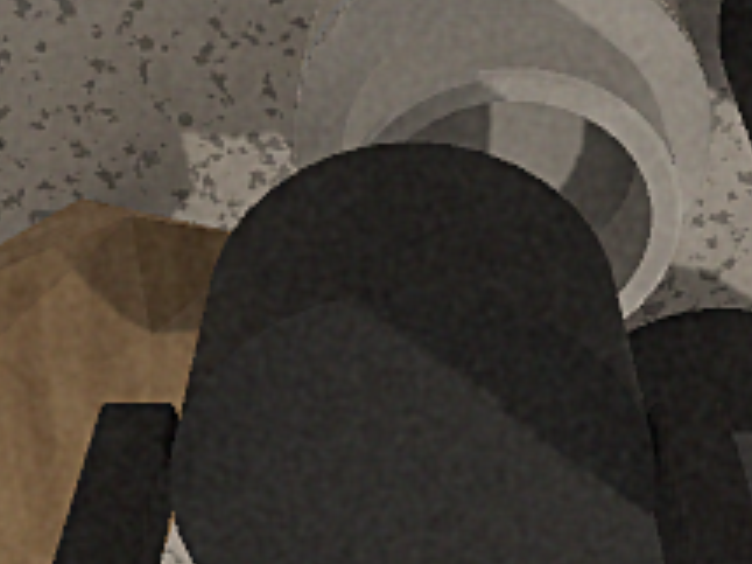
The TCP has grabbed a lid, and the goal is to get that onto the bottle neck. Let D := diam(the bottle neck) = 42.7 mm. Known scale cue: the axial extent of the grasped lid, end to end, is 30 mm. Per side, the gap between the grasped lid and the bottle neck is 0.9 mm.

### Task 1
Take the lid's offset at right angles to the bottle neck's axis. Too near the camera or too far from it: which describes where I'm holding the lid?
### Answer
Too far from it.

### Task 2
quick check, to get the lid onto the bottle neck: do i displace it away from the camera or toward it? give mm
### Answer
toward the camera, 4.2 mm

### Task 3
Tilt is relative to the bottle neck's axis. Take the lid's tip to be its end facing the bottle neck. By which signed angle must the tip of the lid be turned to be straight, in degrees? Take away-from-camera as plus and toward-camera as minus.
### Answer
-4°

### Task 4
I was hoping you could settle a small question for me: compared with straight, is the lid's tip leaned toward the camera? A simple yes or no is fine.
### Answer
No

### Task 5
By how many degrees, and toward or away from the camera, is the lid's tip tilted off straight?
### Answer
4 degrees, away from the camera.

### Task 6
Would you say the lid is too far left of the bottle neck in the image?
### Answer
Yes
